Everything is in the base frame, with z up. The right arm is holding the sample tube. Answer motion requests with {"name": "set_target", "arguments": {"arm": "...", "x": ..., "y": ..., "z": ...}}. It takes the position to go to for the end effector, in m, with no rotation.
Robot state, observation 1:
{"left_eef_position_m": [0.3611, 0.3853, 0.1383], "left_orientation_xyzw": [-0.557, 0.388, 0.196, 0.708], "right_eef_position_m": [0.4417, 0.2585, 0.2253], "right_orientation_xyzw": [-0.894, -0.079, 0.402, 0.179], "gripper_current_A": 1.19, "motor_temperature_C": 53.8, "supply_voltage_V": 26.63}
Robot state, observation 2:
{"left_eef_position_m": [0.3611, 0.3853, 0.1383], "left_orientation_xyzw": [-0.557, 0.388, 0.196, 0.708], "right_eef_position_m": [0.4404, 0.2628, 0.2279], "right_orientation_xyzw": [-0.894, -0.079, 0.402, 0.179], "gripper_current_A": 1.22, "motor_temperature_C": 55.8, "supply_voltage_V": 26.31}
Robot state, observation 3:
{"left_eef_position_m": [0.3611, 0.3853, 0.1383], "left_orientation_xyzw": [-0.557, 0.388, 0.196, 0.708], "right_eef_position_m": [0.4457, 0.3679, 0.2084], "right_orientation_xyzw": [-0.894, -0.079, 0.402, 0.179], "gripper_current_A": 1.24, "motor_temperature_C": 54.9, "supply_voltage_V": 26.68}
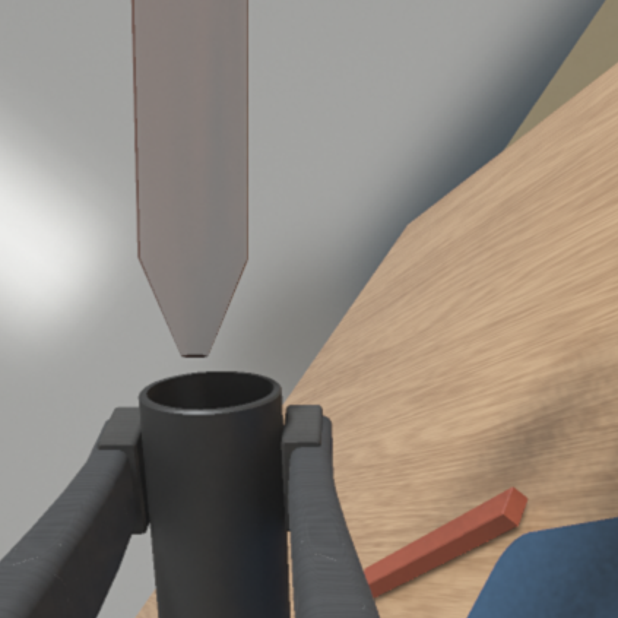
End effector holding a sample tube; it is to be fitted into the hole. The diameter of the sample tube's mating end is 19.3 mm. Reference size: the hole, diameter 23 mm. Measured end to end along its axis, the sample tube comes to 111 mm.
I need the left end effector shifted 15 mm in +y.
{"name": "set_target", "arguments": {"arm": "left", "x": 0.3611, "y": 0.4003, "z": 0.1383}}
